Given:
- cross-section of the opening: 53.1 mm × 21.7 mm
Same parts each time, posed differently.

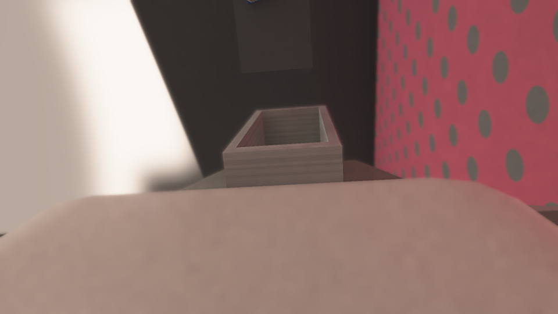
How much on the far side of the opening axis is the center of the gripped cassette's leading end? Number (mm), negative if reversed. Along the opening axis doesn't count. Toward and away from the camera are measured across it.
0.0

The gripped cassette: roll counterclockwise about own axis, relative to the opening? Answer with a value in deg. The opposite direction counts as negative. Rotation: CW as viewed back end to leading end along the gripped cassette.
0

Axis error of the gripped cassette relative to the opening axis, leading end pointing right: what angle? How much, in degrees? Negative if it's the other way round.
0
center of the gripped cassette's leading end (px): [282, 70]
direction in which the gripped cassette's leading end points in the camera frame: [0.08, 0.96, 0.28]
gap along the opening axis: 15.4 mm

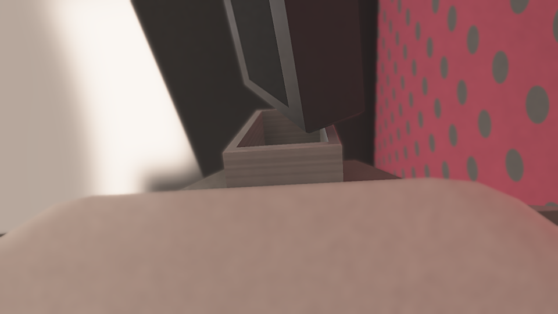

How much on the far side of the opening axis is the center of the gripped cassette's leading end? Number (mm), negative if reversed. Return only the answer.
-1.3

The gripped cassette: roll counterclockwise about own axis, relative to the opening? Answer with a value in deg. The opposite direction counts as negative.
25

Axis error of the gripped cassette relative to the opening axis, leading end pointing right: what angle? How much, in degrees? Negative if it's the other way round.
6
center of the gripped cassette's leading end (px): [294, 99]
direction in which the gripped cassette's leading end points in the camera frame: [0.18, 0.85, 0.50]
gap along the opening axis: 7.0 mm

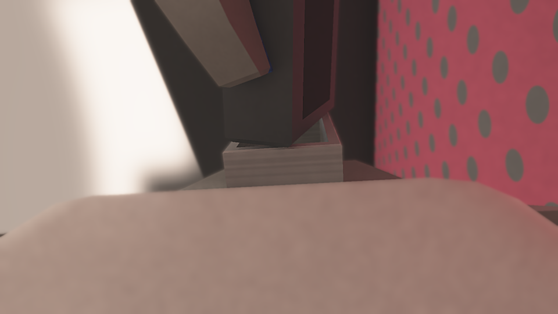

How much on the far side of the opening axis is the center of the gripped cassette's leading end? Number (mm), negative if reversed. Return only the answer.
-6.6

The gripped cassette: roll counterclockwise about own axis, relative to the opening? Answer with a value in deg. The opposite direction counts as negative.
-16

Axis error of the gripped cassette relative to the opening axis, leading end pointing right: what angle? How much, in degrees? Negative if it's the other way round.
-5
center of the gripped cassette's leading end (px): [289, 123]
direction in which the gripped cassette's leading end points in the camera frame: [0.00, 0.95, 0.32]
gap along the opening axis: 0.9 mm

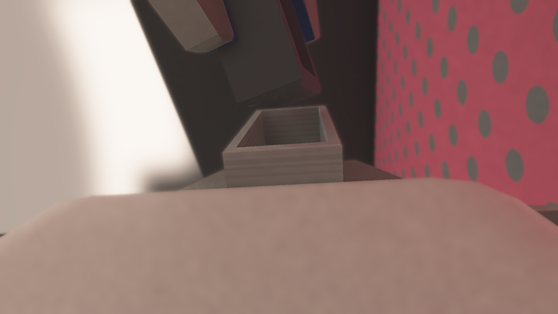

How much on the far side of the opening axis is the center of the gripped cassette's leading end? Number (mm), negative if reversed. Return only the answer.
-2.4

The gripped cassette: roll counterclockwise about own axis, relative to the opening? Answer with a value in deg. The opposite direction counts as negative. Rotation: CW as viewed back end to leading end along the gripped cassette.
-6

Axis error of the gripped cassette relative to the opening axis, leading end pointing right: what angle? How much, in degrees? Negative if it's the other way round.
15
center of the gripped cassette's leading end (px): [289, 99]
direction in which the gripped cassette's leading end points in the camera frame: [0.33, 0.94, 0.06]
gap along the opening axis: 7.3 mm

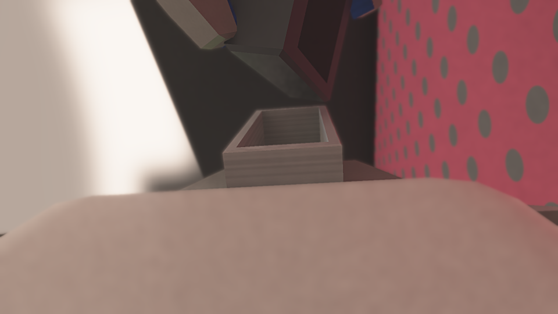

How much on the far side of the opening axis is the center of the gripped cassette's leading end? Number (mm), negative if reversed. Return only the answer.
3.2

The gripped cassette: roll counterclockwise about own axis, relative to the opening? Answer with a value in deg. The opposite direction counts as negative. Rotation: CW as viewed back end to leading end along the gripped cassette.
-20

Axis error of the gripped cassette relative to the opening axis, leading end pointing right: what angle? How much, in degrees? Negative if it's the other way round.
-17
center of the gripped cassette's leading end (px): [285, 81]
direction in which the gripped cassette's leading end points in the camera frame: [-0.22, 0.97, -0.01]
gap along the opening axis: 12.2 mm

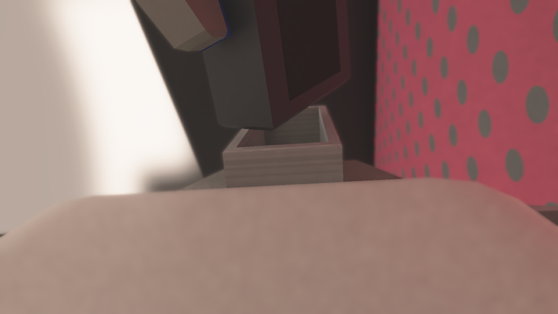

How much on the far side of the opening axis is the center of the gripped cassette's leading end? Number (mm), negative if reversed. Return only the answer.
-4.4

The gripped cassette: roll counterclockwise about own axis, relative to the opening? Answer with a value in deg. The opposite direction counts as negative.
-29

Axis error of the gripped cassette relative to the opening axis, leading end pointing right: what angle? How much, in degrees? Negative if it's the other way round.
3
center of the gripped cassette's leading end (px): [294, 101]
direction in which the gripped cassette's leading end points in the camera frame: [0.14, 0.91, 0.40]
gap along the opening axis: 6.7 mm

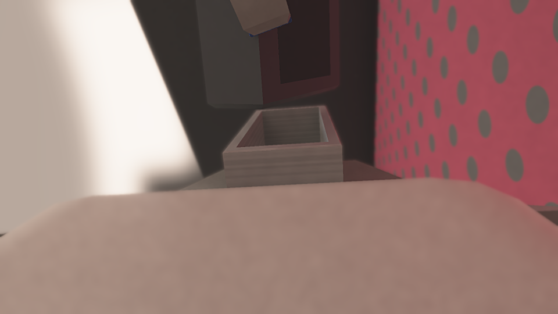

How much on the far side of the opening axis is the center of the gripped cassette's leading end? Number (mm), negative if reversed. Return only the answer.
-3.1

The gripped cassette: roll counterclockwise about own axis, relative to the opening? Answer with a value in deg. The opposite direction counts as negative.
-26

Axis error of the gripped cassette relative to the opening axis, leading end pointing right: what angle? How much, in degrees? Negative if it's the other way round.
-1
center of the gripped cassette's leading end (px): [284, 97]
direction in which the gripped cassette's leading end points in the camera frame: [0.06, 0.96, 0.27]
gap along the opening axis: 8.1 mm
